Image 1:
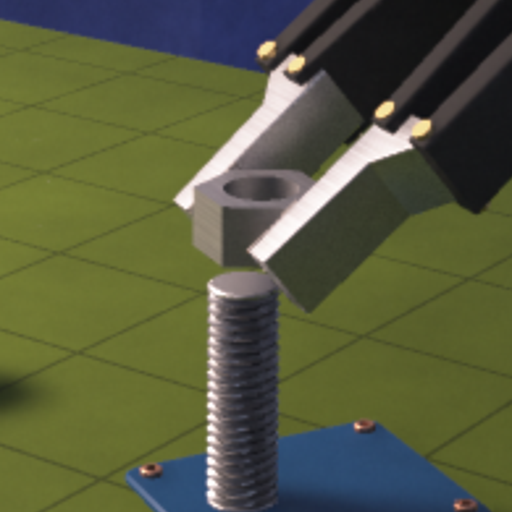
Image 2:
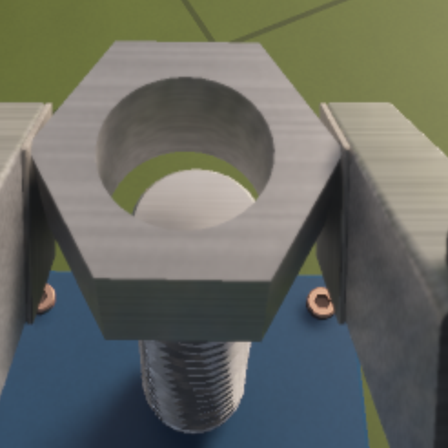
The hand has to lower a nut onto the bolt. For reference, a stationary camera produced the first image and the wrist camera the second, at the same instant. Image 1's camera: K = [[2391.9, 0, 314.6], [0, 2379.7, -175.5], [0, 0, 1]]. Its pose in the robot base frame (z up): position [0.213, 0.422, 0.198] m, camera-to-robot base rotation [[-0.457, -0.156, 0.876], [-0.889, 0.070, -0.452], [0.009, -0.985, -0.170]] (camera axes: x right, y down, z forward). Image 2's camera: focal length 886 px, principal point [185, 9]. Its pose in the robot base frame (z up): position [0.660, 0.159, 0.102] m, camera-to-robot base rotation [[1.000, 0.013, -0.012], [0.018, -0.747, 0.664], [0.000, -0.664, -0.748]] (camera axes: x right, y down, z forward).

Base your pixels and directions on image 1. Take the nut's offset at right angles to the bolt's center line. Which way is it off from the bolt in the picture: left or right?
Right
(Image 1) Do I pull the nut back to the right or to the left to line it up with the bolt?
left
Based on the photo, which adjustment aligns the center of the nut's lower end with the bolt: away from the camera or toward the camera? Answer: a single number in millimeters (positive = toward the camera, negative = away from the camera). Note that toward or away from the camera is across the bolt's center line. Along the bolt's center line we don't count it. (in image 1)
0
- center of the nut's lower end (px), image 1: [260, 247]
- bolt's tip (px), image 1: [243, 283]
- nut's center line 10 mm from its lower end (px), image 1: [261, 204]
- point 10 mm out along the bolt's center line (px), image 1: [244, 239]
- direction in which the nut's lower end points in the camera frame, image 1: [-0.01, 0.99, 0.17]
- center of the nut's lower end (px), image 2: [185, 219]
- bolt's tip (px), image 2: [196, 225]
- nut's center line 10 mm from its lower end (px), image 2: [185, 169]
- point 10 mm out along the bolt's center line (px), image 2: [197, 180]
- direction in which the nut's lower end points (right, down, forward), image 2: [0.00, 0.66, 0.75]
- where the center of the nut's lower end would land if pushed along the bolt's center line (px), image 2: [185, 254]
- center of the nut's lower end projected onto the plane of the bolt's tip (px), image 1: [260, 282]
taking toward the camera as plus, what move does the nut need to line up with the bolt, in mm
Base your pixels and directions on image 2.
-3 mm
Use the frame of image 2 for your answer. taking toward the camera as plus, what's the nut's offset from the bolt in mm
+3 mm
